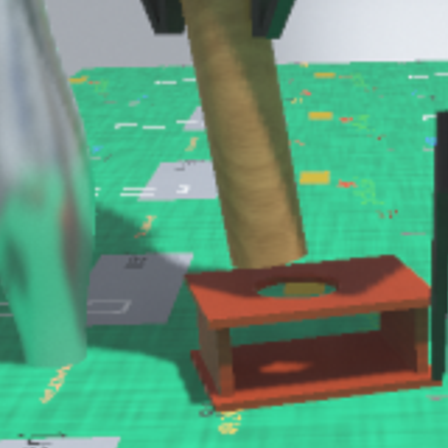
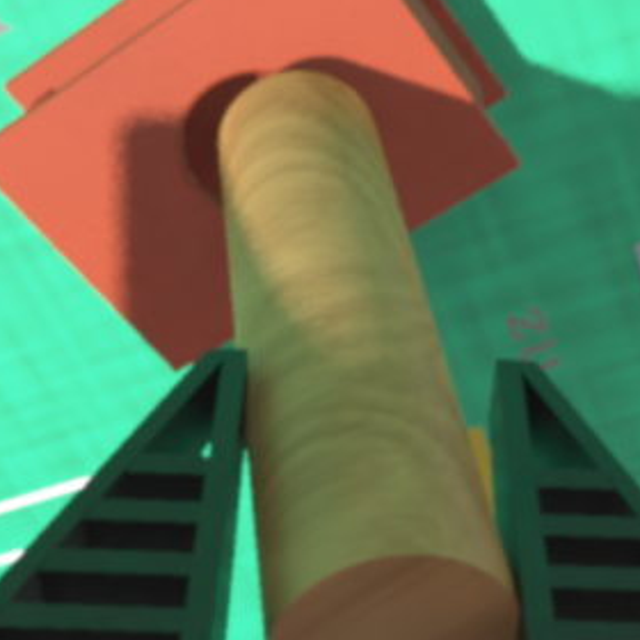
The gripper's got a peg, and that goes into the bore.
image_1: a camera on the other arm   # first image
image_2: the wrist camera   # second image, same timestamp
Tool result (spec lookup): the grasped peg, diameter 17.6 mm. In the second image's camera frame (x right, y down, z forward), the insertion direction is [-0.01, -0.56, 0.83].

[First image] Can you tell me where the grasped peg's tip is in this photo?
(269, 258)

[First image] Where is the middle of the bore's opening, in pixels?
(297, 285)

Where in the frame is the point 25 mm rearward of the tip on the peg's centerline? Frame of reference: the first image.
(249, 148)

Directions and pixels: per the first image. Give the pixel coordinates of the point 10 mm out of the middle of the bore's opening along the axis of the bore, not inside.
(294, 243)

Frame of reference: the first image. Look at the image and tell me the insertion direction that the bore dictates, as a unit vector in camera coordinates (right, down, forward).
[0.02, 0.91, 0.41]

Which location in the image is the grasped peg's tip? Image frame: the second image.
(298, 144)

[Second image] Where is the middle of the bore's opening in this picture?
(264, 151)

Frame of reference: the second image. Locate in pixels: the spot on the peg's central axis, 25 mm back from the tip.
(320, 259)

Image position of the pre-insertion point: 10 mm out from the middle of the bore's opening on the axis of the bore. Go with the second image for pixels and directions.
(258, 192)

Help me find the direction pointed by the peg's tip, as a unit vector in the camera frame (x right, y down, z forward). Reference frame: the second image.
[-0.14, -0.55, 0.82]

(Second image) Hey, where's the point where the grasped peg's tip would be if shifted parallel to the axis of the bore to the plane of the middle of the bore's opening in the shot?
(300, 115)

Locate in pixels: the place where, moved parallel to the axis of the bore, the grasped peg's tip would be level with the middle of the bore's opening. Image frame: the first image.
(271, 289)

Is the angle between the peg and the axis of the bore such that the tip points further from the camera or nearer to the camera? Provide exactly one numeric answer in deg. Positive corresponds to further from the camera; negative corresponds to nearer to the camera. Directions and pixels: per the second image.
1

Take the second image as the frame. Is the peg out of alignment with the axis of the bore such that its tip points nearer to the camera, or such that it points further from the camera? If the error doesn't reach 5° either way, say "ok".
ok

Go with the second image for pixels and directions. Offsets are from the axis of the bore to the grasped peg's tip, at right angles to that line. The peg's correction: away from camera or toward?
Away from the camera.

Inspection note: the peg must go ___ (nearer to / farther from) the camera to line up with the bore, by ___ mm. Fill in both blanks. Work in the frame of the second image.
Farther from, 5.1 mm
